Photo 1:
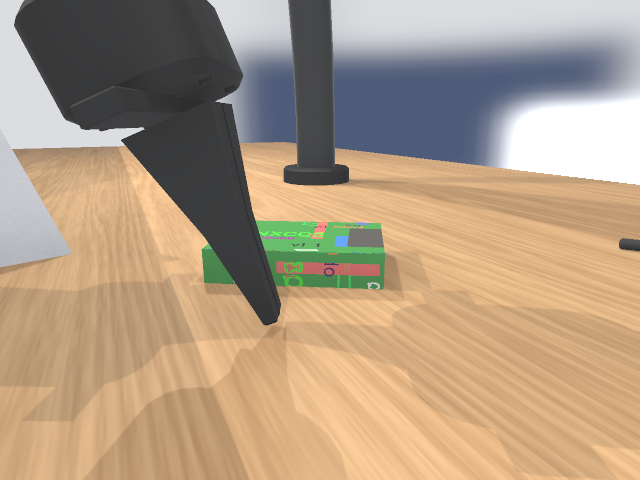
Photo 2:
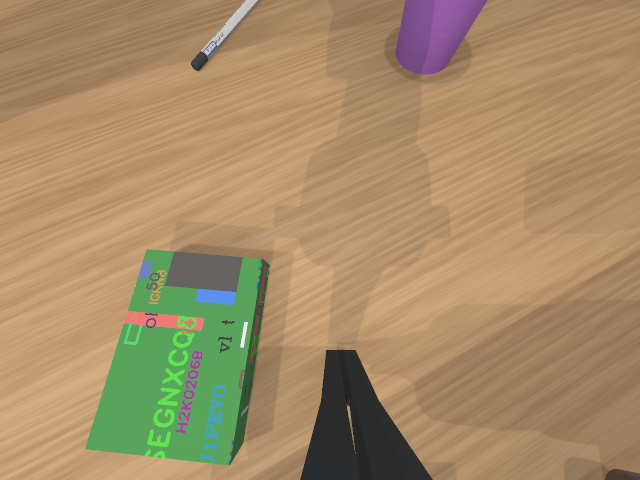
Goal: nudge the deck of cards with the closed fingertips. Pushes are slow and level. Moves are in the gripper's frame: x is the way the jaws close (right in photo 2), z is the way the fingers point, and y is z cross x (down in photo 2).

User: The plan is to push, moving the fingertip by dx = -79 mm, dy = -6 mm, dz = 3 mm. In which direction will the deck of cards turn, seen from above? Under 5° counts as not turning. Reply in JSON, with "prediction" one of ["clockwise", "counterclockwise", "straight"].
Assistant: {"prediction": "straight"}

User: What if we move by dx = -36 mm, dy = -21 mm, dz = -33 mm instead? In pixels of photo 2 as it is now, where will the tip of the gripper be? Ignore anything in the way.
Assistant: (255, 349)

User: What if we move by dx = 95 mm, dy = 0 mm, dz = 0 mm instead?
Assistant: (520, 354)

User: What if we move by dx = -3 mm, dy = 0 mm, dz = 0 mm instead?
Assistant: (335, 353)
